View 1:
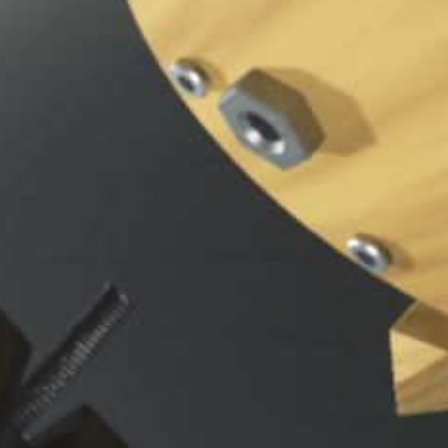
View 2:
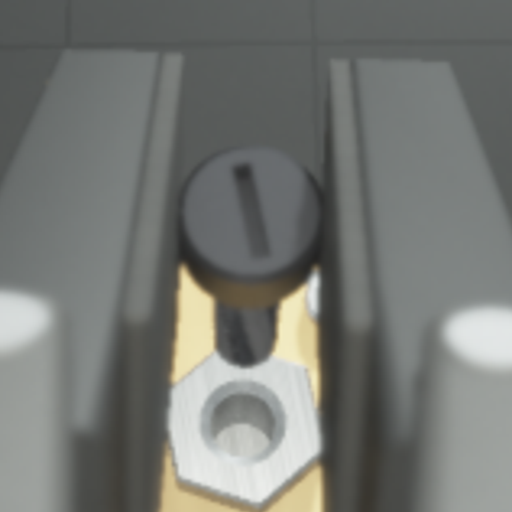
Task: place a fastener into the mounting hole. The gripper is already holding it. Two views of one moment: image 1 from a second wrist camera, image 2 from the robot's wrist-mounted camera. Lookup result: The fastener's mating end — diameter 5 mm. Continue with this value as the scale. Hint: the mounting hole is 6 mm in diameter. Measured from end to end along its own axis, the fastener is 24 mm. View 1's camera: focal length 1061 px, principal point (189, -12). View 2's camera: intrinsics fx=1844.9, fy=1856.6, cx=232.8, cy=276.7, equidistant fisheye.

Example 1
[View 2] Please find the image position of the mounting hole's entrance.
(242, 422)
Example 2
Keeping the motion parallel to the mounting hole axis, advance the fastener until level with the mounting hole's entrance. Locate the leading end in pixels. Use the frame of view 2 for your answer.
(242, 427)
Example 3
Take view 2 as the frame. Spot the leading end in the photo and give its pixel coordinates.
(245, 338)
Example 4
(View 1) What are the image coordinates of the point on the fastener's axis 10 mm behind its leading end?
(65, 359)
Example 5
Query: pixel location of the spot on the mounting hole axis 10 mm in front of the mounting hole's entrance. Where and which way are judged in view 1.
(216, 183)
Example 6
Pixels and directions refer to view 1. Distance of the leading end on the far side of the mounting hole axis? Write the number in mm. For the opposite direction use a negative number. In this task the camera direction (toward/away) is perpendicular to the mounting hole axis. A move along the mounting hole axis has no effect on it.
-0.4
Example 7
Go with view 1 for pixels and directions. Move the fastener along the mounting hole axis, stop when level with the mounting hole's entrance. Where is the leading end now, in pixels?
(261, 131)
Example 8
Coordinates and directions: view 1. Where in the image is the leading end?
(121, 296)
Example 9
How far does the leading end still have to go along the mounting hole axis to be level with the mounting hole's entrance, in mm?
29.9 mm
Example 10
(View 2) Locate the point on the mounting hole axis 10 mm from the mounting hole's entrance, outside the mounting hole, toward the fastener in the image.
(243, 396)
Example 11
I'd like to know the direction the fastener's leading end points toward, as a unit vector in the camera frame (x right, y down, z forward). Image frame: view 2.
[-0.01, 0.36, 0.93]
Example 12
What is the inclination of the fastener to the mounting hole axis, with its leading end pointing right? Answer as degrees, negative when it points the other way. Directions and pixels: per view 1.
+1
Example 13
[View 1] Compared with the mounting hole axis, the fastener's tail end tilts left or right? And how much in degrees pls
1 degree left
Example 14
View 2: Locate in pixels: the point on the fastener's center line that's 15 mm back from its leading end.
(248, 265)
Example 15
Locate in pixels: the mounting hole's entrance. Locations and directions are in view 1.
(259, 131)
